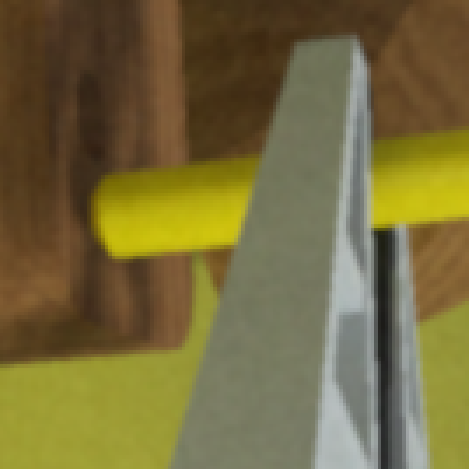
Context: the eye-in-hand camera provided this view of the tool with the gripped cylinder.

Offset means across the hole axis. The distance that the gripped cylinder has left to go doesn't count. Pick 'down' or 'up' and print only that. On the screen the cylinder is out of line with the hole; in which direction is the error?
down
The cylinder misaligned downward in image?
Yes
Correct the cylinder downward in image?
No
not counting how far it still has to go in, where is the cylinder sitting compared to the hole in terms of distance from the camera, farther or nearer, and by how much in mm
nearer, 6 mm
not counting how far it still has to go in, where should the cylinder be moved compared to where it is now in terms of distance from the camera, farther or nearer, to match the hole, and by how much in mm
farther, 6 mm
